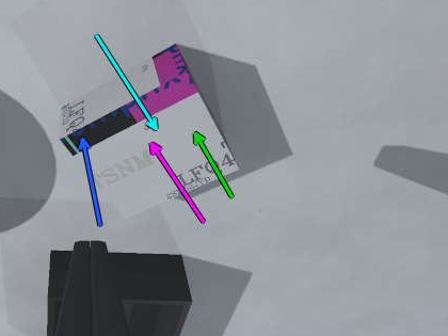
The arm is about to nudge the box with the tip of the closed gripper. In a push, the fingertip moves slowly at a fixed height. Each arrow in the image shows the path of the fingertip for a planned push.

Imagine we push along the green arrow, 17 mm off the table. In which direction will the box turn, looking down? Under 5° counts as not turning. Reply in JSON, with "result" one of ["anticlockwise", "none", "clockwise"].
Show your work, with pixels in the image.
The push goes from (231, 196) to (195, 133).
In the image, it goes mostly up.
The center of mass is at (148, 137). Projected to the push's height, it's at (149, 141).
The push's line passes right of the center of mass.
Pushing up, right of the center of mass, turns it counterclockwise.
Answer: {"result": "anticlockwise"}
